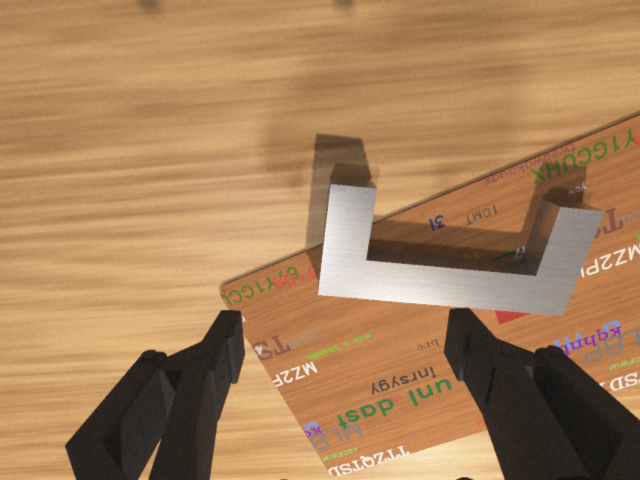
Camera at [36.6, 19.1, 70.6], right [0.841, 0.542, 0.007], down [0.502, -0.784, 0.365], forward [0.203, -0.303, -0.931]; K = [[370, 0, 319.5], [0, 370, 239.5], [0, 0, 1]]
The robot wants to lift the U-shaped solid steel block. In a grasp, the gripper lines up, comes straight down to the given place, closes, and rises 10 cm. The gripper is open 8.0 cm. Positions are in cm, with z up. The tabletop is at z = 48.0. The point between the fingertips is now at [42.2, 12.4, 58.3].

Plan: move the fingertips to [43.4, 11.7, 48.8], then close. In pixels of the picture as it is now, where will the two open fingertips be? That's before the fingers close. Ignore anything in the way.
[282, 260] and [406, 259]

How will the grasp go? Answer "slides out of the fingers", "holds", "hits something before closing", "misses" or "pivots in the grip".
hits something before closing

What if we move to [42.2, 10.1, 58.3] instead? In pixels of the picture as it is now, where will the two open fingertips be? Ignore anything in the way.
[217, 371] and [410, 369]

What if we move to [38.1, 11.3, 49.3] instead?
[204, 226] and [335, 224]

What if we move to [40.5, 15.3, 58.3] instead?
[241, 254] and [463, 252]

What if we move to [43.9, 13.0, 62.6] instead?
[279, 429] and [552, 425]
